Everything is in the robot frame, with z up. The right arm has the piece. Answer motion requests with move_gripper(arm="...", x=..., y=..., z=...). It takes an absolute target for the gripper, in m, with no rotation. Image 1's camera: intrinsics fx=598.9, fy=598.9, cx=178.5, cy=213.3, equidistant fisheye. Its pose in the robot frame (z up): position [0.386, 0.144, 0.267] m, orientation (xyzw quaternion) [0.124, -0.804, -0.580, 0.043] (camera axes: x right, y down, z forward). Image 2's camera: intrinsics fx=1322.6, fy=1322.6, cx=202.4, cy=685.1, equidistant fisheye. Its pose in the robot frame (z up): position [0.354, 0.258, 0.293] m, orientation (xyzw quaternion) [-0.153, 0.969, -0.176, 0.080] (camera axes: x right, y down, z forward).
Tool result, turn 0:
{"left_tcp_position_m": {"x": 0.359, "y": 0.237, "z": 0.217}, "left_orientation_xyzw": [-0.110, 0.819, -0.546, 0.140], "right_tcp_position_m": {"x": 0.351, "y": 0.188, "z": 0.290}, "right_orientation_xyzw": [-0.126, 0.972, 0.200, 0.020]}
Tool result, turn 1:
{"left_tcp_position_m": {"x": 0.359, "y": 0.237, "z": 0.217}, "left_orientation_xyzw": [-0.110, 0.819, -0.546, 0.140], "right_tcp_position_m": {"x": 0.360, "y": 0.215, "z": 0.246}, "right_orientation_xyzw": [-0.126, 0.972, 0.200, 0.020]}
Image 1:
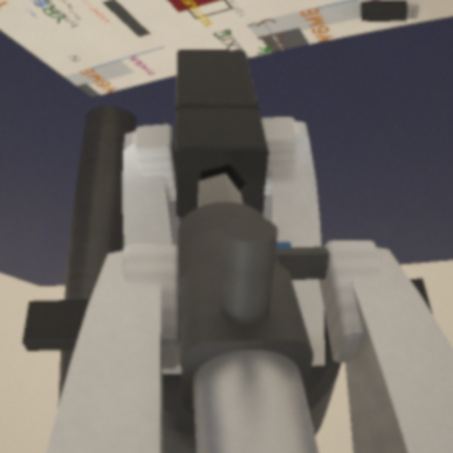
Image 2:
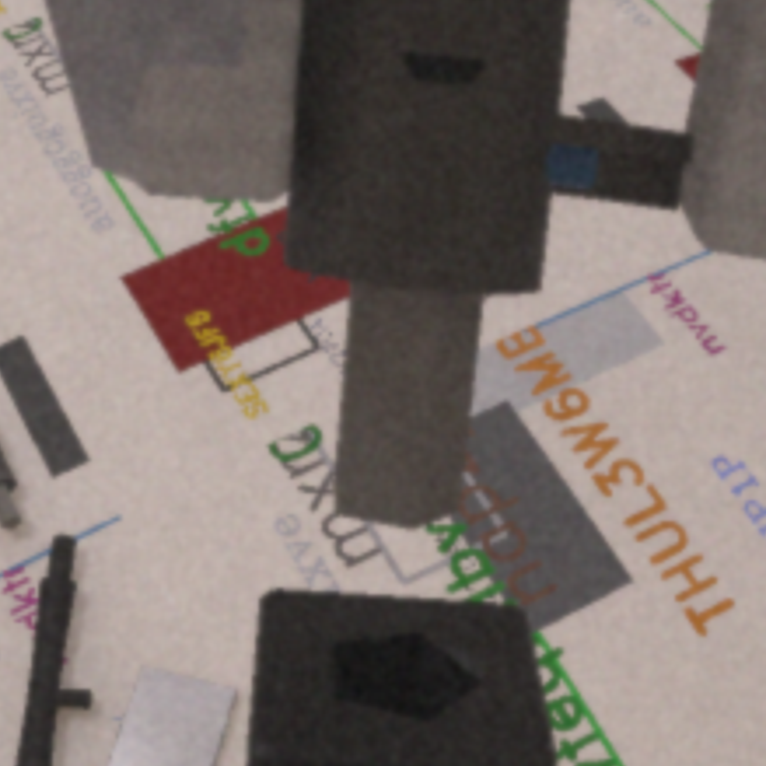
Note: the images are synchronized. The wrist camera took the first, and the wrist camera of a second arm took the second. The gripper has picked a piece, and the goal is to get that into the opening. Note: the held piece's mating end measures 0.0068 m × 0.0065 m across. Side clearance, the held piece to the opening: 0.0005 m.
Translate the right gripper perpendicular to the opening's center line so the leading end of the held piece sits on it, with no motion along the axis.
move_gripper(arm="right", x=0.358, y=0.218, z=0.248)
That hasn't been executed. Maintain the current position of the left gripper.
move_gripper(arm="left", x=0.359, y=0.237, z=0.217)
